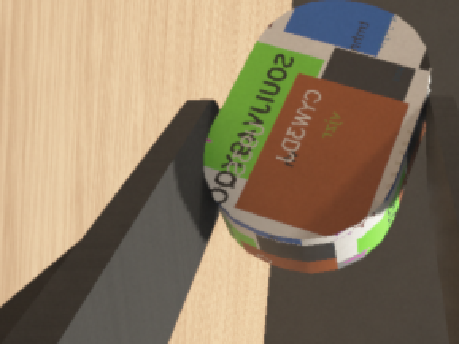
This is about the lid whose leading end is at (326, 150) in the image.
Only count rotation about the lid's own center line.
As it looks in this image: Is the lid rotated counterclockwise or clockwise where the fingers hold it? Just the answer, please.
Clockwise

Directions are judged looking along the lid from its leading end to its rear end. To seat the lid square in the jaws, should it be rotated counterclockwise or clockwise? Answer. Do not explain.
Clockwise

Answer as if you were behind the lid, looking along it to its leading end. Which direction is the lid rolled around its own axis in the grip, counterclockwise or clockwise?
Clockwise
